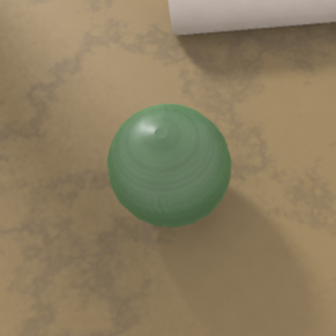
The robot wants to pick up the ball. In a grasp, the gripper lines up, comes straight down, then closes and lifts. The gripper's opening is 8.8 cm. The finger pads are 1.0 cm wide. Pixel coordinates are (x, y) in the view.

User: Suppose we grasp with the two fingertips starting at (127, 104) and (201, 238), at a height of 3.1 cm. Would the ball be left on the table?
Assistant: No
